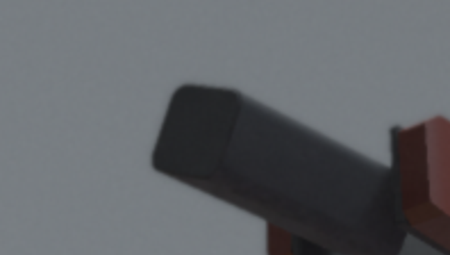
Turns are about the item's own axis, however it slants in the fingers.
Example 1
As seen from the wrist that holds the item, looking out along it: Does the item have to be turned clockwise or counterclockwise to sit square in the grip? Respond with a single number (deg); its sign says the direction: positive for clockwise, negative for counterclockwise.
28.1
